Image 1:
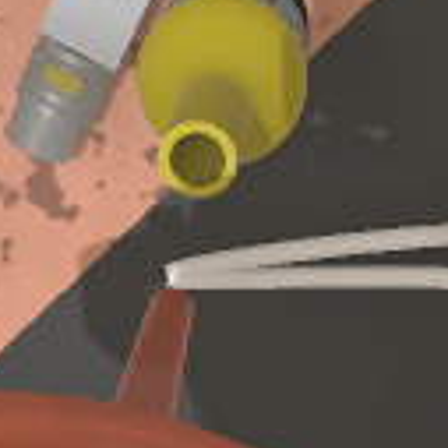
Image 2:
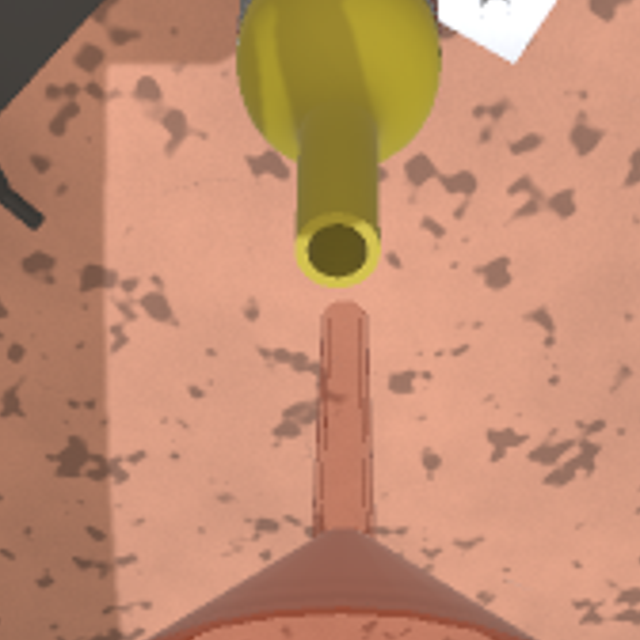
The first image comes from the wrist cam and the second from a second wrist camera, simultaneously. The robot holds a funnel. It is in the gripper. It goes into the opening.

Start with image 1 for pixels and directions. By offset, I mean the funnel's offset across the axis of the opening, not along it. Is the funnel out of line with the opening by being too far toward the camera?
No
